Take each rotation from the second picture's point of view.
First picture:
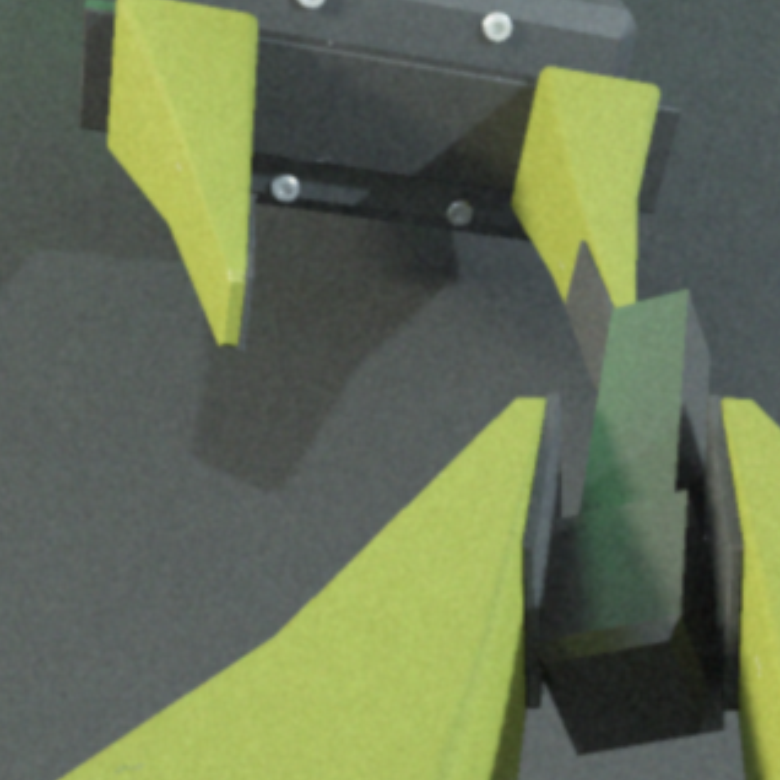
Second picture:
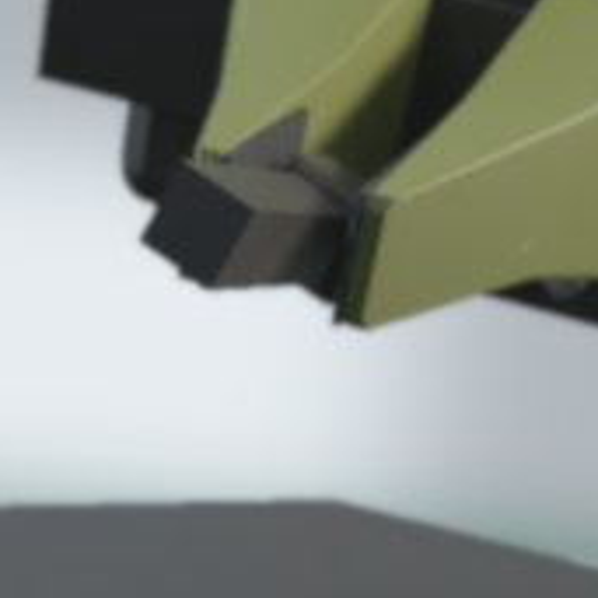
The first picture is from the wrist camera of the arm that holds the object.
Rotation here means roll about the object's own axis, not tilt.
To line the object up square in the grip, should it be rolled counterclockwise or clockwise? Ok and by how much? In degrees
Counterclockwise, 18 degrees
